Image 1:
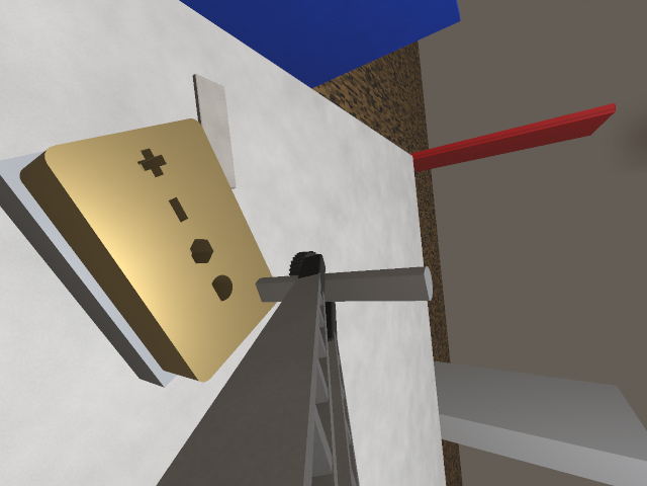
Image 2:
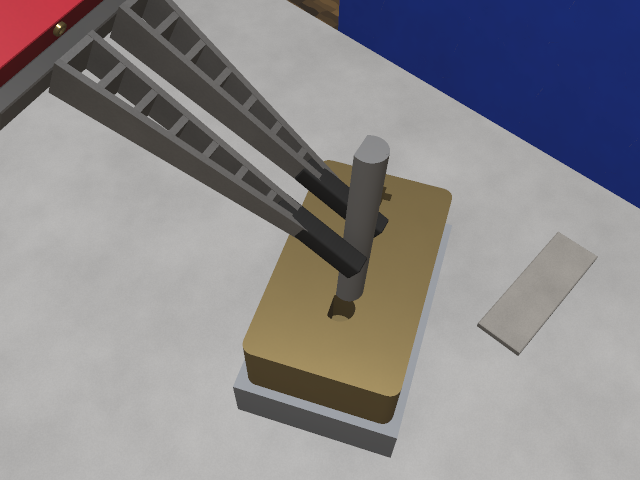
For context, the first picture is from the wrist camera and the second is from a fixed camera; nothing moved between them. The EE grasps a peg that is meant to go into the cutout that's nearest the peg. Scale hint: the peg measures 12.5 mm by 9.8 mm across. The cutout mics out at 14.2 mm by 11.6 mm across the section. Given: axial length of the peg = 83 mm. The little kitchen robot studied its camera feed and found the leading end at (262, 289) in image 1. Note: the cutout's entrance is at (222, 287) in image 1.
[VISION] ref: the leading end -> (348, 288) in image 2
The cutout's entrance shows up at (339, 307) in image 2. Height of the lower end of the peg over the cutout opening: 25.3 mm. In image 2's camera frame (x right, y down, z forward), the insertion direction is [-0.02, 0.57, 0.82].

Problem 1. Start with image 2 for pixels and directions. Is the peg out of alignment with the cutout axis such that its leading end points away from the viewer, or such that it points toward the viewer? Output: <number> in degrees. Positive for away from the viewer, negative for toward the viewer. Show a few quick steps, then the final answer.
Leading end at (348, 288)
50 mm back along its center line: (360, 214)
If it were straight, that would be at (356, 215)
The difference has a component of 2.2 px away from the viewer
At about 2.2 px/mm, that's 2.2 / 2.2 = 1.0 mm
Its rear end leans asin(1.0 / 50) = 1° that way, so its leading end points toward the viewer
Final answer: -1
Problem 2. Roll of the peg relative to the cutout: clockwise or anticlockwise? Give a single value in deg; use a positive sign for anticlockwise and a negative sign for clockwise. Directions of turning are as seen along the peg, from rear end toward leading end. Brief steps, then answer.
Across its leading end, its midline runs from (338, 283) to (359, 293)
Matched to the cutout, that would run from (337, 285) to (359, 291)
So it's rolled about 9° clockwise
Final answer: -9
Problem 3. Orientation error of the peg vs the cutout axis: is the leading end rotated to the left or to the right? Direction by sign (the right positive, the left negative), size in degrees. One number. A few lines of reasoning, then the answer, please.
Leading end at (348, 288)
50 mm back along its center line: (360, 214)
If it were straight, that would be at (356, 215)
The difference has a component of 4.0 px to the right
At about 2.79 px/mm, that's 4.0 / 2.79 = 1.4 mm
Its rear end leans asin(1.4 / 50) = 2° that way, so its leading end points to the left
Final answer: -2
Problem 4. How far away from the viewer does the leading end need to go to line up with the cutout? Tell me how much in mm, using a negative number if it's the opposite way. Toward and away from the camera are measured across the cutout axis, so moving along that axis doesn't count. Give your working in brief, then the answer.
Image 2: leading end at (348, 288), cutout at (339, 307)
Image 1: leading end at (262, 289), cutout at (222, 287)
Let g be the gap along the axis, d the offset away from image 2's camera, and s the offset to the right in image 2
s ≈ 3.1 mm
In image 2 it looks 8.4 mm out along the axis: 0.5 g + 0.87 d - 0.01 s = 8.4
In image 1 it looks 20.0 mm out along the axis: 0.61 g - 0.6 d + 0.52 s = 20.0
Solving: g = 25.3 mm, d = -4.9 mm
Final answer: +4.9
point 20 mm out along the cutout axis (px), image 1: (247, 288)
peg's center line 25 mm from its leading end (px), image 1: (301, 288)
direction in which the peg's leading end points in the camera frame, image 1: [-0.84, 0.11, 0.53]
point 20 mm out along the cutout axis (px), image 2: (341, 284)
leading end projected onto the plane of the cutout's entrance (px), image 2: (345, 317)
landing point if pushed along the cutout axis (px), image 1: (230, 289)
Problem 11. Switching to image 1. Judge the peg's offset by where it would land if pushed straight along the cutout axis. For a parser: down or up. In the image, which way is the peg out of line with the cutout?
down
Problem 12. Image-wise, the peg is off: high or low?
Low
